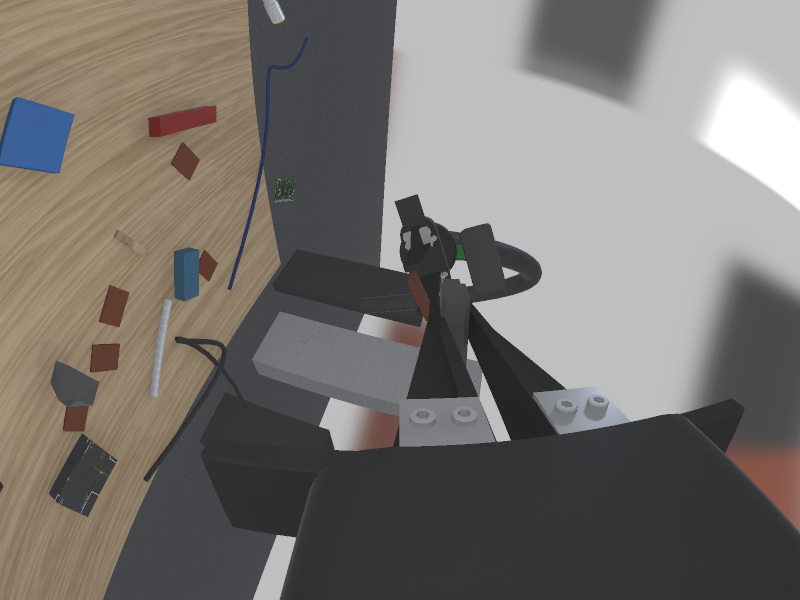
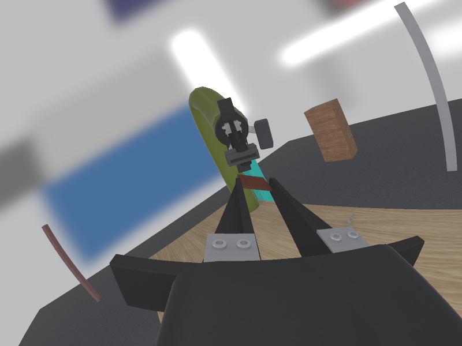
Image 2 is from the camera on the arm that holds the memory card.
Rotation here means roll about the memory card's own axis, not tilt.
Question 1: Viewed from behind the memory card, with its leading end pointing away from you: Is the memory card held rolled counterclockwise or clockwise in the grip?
clockwise
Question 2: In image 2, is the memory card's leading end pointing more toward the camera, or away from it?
away
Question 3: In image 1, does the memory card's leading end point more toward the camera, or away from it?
toward
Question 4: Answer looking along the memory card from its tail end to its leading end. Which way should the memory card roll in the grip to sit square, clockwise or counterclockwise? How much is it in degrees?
counterclockwise, 8°
